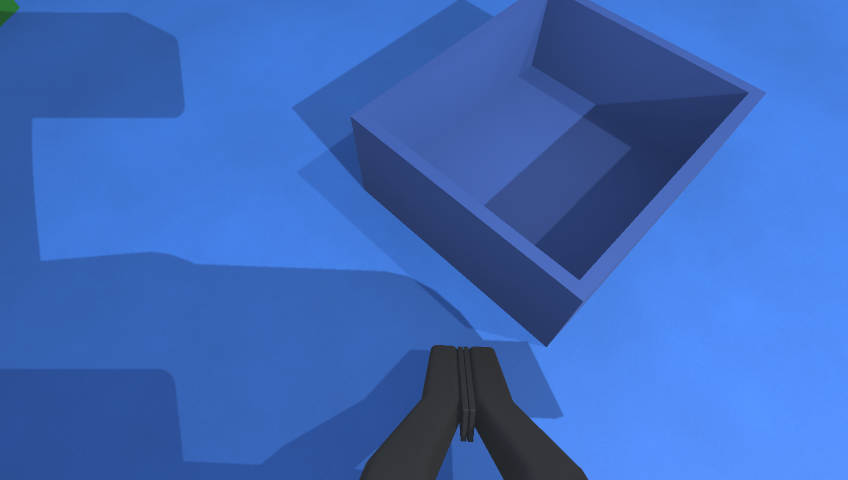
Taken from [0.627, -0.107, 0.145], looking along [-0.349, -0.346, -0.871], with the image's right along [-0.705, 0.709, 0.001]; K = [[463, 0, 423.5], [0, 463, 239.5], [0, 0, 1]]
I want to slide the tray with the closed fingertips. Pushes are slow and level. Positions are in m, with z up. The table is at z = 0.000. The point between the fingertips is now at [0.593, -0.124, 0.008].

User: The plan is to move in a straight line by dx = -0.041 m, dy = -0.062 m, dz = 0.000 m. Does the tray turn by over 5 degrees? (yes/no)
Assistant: yes
